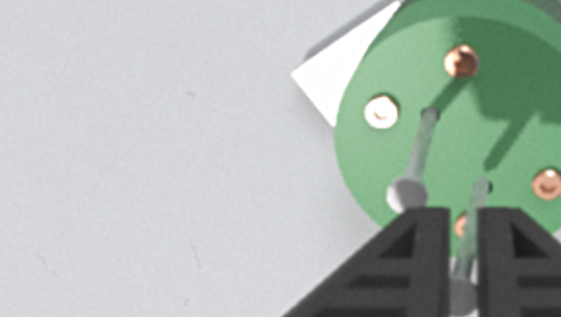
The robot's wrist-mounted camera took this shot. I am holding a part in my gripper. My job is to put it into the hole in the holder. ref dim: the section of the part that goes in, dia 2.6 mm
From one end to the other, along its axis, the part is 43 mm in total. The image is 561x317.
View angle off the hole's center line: 29°
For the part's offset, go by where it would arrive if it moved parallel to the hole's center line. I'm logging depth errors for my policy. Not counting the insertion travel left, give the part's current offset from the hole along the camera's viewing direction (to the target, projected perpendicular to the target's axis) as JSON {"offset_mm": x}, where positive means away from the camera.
{"offset_mm": -3}
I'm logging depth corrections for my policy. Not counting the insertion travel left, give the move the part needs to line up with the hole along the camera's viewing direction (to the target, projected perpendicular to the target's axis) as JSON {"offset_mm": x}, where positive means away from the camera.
{"offset_mm": 3}
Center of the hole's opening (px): [483, 187]
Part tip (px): [483, 176]
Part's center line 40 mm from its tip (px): [459, 287]
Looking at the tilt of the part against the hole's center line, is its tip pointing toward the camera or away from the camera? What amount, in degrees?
Away, 6°
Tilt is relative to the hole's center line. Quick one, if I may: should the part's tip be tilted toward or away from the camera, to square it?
Toward
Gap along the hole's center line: 1 mm
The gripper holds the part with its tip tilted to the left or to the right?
The tip is tilted to the right.
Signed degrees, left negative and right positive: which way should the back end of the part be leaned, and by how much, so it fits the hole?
+2°
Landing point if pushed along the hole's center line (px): [483, 173]
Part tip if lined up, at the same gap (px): [483, 190]
